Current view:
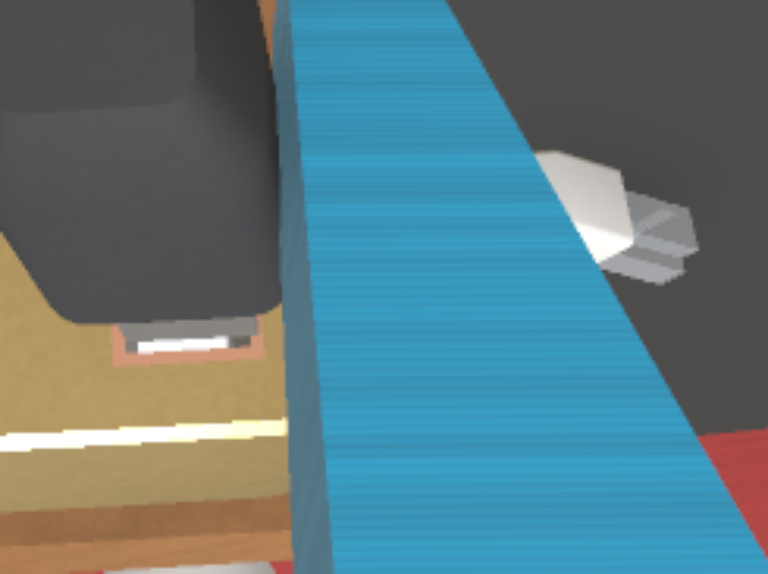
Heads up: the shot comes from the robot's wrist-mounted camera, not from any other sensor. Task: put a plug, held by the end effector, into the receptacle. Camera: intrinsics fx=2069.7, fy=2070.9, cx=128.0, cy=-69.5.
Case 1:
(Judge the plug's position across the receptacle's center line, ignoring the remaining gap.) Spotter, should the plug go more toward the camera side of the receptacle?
No
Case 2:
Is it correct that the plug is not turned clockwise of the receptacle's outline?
No
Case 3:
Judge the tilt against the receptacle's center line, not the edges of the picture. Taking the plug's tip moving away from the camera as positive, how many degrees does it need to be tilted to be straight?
-8.9°
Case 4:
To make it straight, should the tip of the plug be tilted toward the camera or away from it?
The tip should be tilted 8.9° toward the camera.
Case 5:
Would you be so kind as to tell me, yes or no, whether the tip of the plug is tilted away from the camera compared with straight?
Yes
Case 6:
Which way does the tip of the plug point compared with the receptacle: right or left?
Right
